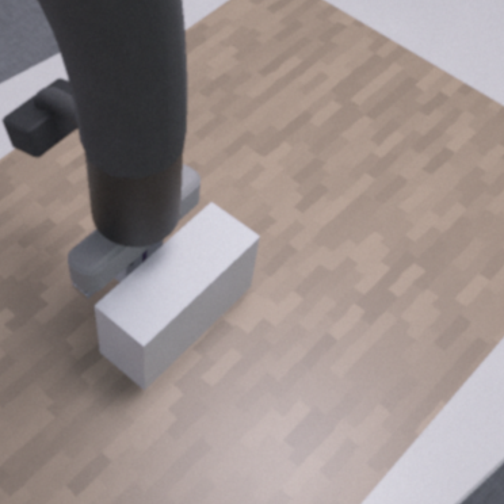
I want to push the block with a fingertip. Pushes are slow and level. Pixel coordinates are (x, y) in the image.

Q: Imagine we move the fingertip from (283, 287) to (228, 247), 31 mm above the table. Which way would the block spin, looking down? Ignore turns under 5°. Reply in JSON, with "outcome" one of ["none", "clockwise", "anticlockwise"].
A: {"outcome": "anticlockwise"}
